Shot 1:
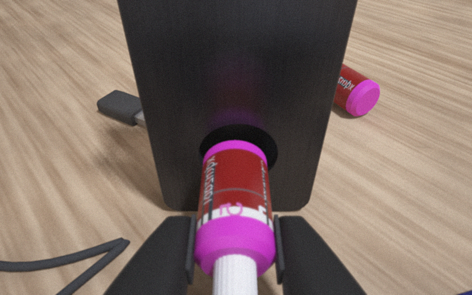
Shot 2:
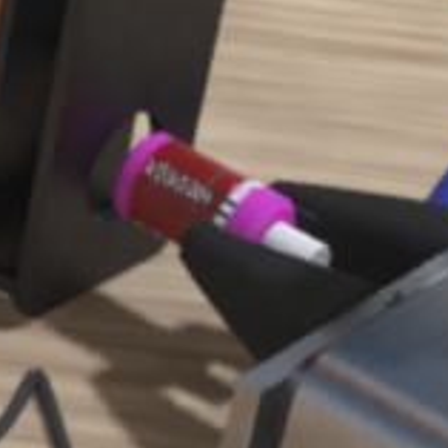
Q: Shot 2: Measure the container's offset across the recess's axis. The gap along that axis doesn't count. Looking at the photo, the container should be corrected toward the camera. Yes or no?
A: No

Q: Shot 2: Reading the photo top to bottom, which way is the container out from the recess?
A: Toward the top

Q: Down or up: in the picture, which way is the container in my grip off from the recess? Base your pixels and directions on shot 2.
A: up

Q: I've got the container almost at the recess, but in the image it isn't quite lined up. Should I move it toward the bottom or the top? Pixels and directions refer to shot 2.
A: bottom
